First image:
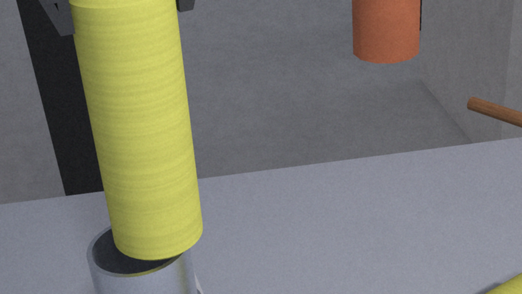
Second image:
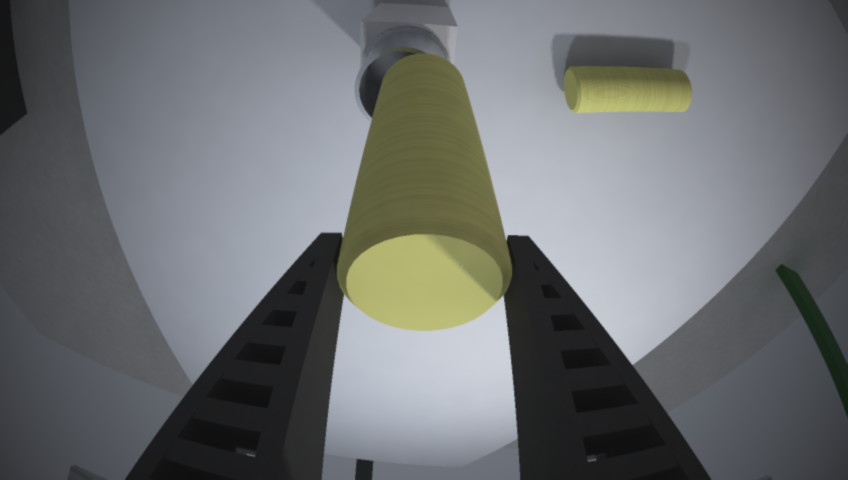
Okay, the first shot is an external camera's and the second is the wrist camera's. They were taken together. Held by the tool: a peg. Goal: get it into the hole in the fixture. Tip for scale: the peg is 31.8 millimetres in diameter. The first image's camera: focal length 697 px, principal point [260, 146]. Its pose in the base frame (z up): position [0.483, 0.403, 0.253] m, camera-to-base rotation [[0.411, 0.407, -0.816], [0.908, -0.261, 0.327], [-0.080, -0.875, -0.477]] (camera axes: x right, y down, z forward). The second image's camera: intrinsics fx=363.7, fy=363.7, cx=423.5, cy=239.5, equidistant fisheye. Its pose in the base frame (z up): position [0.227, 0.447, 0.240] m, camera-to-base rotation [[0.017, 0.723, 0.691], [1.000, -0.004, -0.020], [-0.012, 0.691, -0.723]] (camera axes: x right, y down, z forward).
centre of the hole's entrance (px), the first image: [137, 244]
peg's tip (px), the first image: [159, 236]
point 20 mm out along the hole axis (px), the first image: [128, 197]
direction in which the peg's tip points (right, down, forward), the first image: [0.06, 0.87, 0.49]
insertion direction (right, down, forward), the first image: [0.08, 0.88, 0.48]
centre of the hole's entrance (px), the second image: [401, 92]
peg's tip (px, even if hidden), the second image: [423, 91]
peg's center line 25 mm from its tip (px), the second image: [423, 119]
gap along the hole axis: 0 mm
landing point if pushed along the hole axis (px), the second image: [423, 91]
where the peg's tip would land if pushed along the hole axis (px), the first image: [159, 237]

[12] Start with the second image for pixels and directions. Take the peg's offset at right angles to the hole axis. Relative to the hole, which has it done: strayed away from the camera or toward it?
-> toward

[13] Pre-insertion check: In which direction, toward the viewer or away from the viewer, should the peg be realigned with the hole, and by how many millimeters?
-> Away from the viewer, 1 mm

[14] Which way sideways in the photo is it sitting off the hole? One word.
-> right

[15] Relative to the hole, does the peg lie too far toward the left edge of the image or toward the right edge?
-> It lies too far toward the right edge.

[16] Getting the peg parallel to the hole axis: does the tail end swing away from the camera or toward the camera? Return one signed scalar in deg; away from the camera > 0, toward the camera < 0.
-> -1

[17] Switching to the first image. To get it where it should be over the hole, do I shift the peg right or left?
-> left

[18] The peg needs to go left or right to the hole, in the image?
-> Left

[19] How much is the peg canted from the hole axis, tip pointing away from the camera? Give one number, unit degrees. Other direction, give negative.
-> 1

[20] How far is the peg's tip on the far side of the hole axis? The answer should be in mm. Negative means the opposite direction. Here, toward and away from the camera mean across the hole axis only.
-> 2

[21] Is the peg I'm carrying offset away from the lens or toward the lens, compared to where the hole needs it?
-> It's offset away from the lens.
